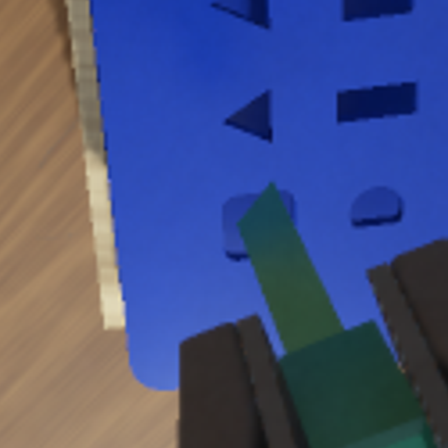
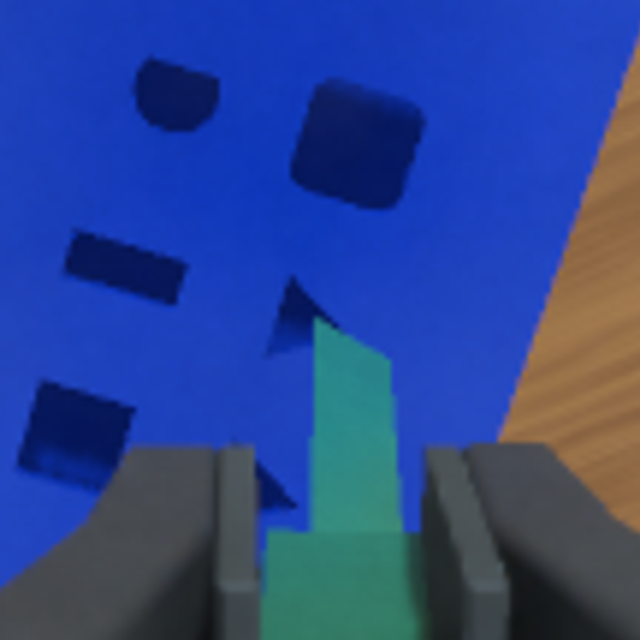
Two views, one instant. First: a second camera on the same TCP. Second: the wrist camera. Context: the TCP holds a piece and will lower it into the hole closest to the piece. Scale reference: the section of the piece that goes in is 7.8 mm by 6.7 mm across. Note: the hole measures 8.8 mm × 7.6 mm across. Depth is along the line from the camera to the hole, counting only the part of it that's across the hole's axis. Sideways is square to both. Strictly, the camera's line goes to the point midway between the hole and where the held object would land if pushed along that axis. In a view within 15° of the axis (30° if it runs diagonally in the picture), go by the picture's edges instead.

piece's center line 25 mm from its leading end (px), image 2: (340, 454)
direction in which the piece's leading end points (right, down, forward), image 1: [0.01, -0.47, 0.88]
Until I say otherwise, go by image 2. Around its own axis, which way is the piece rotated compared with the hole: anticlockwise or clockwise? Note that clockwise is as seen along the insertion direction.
anticlockwise
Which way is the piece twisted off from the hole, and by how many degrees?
Counterclockwise, 17°
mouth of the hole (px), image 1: (254, 118)
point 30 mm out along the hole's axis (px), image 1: (285, 201)
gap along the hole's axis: 26.3 mm
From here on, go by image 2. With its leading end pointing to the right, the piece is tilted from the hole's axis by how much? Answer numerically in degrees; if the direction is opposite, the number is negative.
2
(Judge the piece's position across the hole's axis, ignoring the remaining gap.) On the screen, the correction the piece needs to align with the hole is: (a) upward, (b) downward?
(b) downward
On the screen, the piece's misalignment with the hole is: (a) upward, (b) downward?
(a) upward
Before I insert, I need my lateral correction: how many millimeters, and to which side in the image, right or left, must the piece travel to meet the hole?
2.7 mm, left
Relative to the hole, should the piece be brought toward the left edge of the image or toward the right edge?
It should be brought toward the left edge.
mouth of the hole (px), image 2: (300, 323)
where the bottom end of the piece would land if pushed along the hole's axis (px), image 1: (241, 136)
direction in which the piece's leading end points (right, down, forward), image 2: [0.08, -0.39, 0.91]
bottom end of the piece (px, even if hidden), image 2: (339, 357)
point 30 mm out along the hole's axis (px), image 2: (309, 388)
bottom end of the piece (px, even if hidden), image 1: (266, 210)
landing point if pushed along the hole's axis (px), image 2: (328, 303)
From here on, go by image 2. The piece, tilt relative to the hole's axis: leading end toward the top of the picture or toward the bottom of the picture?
up
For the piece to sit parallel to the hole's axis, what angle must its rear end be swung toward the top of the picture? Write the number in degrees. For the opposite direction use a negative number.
6
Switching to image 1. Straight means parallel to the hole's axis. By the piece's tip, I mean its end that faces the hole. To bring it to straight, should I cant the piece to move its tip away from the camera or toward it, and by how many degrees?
Tip toward the camera, 6°
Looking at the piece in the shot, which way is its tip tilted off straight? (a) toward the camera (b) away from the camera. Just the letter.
b
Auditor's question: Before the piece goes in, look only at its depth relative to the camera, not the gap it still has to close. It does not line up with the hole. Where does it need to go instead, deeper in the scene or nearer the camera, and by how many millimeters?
Nearer the camera, 2.1 mm
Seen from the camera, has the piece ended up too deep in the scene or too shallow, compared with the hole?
Too deep
